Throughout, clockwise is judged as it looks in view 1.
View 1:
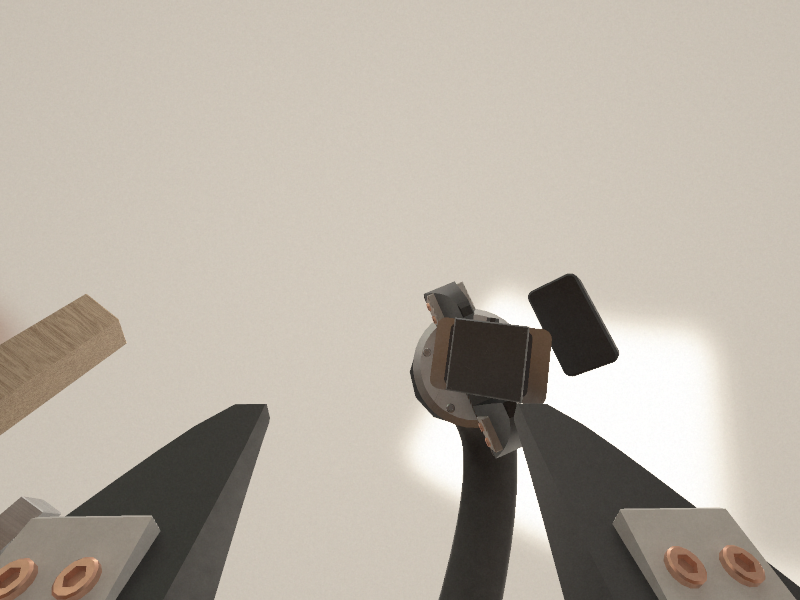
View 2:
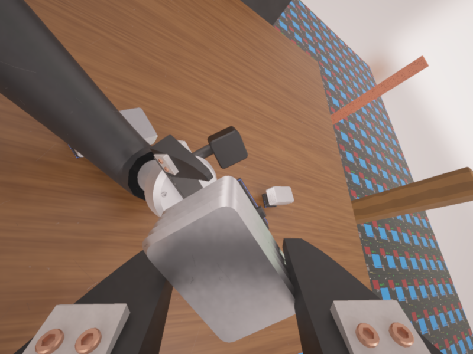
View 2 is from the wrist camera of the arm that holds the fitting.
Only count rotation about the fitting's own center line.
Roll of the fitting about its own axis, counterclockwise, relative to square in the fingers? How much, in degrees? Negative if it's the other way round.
-31.6
